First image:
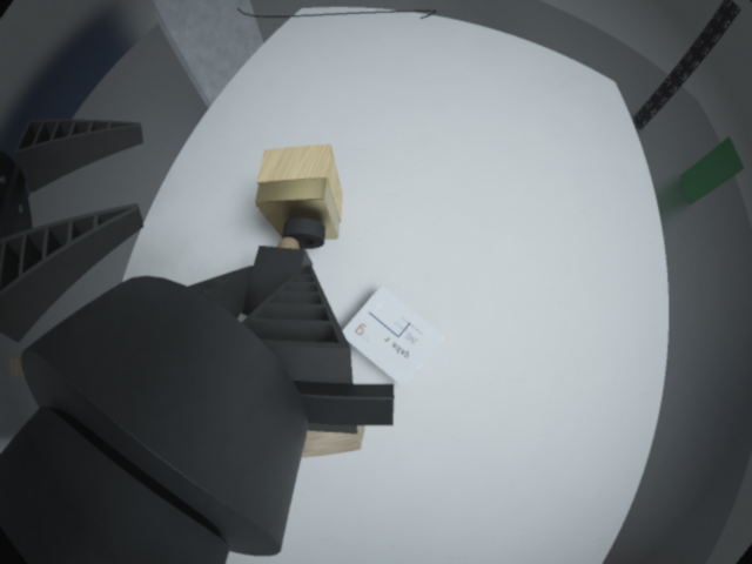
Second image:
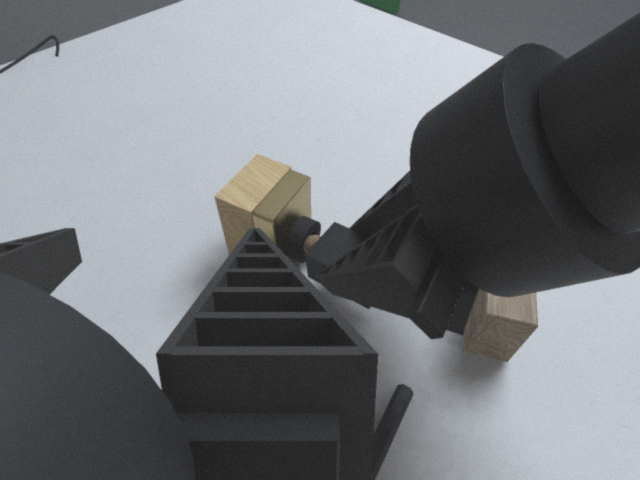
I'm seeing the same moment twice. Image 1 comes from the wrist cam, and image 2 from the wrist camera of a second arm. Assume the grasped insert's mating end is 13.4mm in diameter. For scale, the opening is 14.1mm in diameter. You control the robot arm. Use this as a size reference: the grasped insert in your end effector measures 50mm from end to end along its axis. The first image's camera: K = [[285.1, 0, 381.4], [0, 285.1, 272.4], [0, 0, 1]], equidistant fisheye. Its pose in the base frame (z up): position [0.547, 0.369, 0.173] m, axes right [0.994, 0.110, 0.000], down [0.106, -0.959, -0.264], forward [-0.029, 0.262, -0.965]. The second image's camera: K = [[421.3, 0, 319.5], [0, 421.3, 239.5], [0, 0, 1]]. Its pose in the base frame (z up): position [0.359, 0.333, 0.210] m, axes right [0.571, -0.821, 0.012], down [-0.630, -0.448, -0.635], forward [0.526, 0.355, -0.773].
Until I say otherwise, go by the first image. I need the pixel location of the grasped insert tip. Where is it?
[290, 241]
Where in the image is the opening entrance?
[303, 241]
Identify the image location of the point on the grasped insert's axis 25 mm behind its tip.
[280, 279]
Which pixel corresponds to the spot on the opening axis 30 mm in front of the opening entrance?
[299, 288]
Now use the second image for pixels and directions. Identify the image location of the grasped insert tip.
[308, 243]
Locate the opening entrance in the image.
[310, 242]
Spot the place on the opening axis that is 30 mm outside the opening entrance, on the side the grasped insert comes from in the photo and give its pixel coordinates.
[354, 261]
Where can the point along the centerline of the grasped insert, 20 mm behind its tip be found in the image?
[336, 256]
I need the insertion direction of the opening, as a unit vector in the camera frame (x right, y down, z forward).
[-0.88, -0.38, 0.30]
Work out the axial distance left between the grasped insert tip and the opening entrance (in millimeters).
2.4 mm
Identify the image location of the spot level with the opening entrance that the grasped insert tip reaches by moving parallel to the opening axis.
[305, 241]
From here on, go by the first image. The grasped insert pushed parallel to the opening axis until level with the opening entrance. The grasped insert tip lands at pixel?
[290, 237]
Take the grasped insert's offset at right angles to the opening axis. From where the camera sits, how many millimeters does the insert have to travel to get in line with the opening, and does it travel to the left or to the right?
8.3 mm, to the right
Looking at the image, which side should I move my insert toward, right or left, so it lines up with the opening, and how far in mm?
Right, 8.3 mm
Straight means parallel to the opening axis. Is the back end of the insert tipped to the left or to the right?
left
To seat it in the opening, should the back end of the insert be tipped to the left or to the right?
right
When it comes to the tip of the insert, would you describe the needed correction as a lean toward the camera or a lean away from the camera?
Toward
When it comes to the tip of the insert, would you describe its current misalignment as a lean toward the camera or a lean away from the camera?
Away
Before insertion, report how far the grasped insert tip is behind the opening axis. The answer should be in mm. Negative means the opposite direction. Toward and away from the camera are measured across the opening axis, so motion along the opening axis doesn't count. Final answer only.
-5.2
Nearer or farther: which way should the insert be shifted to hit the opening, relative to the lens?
Farther
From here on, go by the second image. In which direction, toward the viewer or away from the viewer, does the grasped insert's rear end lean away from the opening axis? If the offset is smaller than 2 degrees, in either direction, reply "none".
toward
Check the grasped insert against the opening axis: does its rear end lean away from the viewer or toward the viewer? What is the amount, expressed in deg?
toward, 8 degrees
